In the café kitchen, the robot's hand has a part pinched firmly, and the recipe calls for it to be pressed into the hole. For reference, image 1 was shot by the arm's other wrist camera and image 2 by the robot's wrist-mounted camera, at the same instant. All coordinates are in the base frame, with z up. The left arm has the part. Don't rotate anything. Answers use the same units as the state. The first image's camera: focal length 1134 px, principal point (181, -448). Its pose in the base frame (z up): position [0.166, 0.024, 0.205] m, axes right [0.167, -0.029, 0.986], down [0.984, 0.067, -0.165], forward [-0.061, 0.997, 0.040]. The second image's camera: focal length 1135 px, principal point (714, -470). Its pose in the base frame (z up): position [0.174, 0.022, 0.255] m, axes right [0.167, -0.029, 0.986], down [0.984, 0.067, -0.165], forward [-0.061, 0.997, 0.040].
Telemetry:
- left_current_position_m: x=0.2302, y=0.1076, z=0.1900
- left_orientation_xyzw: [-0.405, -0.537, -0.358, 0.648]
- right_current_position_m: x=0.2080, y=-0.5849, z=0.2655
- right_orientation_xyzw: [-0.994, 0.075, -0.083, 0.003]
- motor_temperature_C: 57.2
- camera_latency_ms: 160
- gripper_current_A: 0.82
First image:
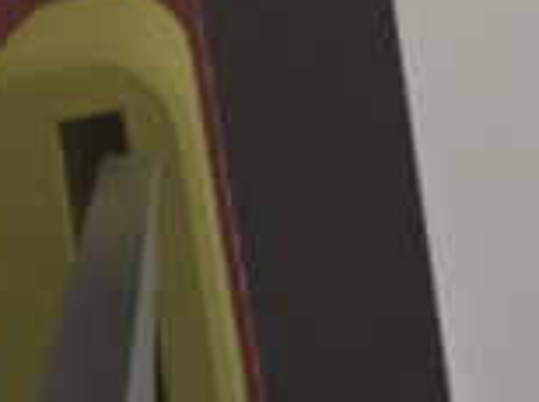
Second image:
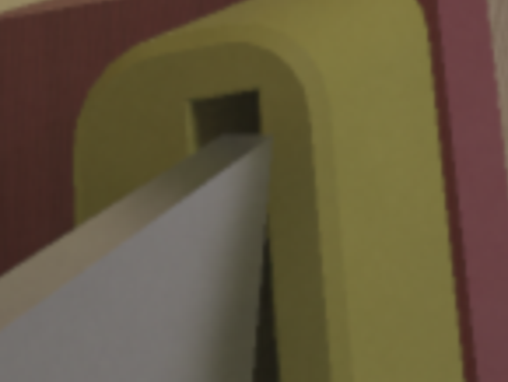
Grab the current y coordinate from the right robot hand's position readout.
-0.5849 m
